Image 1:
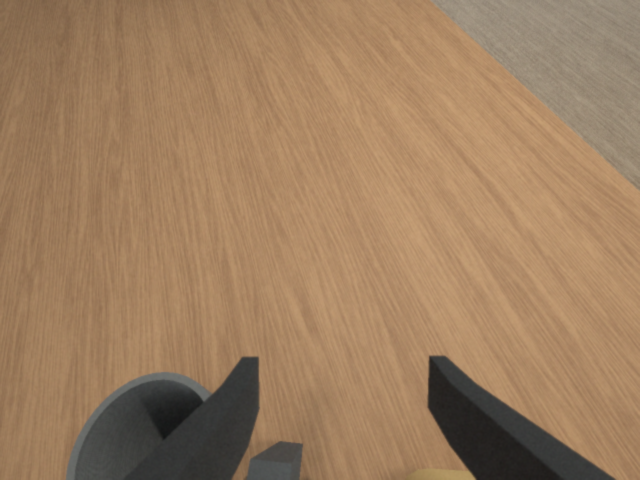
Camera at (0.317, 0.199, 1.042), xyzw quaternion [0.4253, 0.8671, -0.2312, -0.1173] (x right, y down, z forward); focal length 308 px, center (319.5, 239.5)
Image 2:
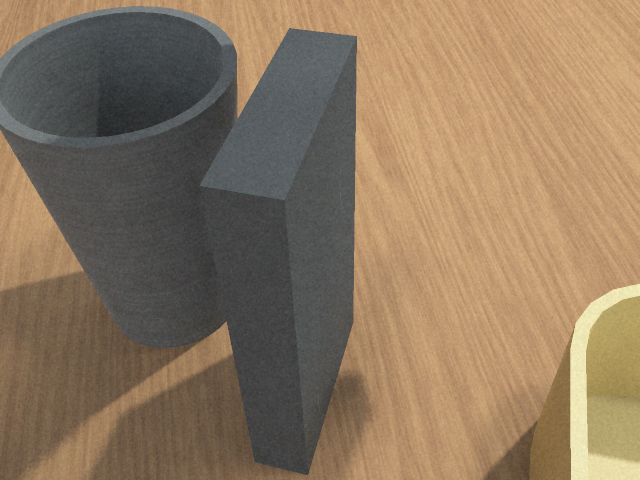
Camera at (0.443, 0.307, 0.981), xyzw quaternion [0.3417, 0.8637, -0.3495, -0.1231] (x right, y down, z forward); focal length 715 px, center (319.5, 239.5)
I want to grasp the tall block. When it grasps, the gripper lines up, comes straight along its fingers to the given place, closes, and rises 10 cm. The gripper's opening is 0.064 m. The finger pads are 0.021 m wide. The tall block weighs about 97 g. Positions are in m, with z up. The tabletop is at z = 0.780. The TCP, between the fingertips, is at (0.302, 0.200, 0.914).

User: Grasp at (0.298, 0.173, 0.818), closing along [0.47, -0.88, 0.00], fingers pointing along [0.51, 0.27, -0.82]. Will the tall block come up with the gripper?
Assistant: No
